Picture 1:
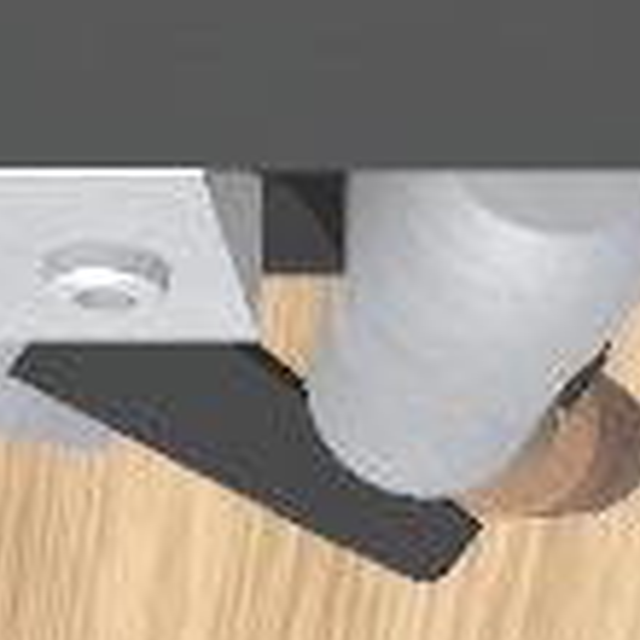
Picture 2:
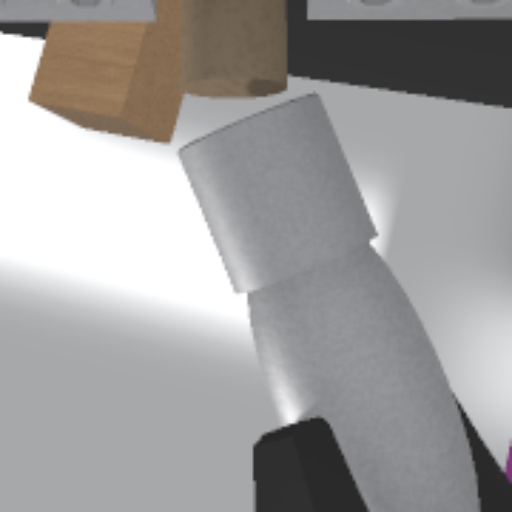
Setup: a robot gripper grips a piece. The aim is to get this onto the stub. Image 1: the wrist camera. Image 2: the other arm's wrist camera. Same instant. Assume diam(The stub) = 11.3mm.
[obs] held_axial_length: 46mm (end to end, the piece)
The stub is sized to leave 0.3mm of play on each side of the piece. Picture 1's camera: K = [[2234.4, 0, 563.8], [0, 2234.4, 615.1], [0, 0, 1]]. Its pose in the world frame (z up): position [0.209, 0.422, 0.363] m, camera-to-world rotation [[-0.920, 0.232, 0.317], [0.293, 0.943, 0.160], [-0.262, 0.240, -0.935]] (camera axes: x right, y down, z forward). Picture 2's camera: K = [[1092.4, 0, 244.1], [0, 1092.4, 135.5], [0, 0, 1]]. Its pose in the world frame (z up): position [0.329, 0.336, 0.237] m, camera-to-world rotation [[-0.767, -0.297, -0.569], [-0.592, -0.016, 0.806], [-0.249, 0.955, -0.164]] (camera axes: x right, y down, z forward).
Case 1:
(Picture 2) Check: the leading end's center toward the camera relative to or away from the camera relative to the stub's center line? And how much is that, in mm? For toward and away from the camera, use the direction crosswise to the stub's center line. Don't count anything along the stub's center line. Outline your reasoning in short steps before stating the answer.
Leading end at [247, 121], stub at [233, 88]
Gap along the axis ≈ 3.3 mm
Pushed straight on, it lands at [247, 91]
Its miss has a component of 2.7 px away from the camera
Scale that way ≈ 1.81 px/mm
Offset = 2.7 / 1.81 = 1.5 mm
Answer: 1.5 mm away
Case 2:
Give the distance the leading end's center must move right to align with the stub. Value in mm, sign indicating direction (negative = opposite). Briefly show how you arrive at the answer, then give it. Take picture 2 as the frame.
Leading end at [247, 121], stub at [233, 88]
Gap along the axis ≈ 3.3 mm
Pushed straight on, it lands at [247, 91]
Its miss has a component of 13.4 px right
Scale that way ≈ 9.47 px/mm
Offset = 13.4 / 9.47 = 1.4 mm
Answer: -1.4
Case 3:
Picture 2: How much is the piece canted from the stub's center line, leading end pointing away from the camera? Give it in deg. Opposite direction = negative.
-6
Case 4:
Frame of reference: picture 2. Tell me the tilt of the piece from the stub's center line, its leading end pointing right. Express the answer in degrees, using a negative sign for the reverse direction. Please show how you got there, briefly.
Leading end at [247, 121]
30 mm back along its center line: [357, 386]
If it were straight, that would be at [249, 413]
The difference has a component of 109.6 px right
At about 9.7 px/mm, that's 109.6 / 9.7 = 11.3 mm
Its tail end leans asin(11.3 / 30) = 22° that way, so its leading end points left
Answer: -22
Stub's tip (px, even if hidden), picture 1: [401, 391]
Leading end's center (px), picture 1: [422, 385]
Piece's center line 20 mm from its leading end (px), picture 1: [470, 287]
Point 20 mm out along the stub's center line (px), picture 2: [234, 280]
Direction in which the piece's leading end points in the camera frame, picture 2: [-0.38, -0.92, 0.05]
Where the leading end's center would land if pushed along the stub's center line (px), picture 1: [430, 387]
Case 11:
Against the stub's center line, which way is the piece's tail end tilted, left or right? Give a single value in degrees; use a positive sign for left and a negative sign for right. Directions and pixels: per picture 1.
-17
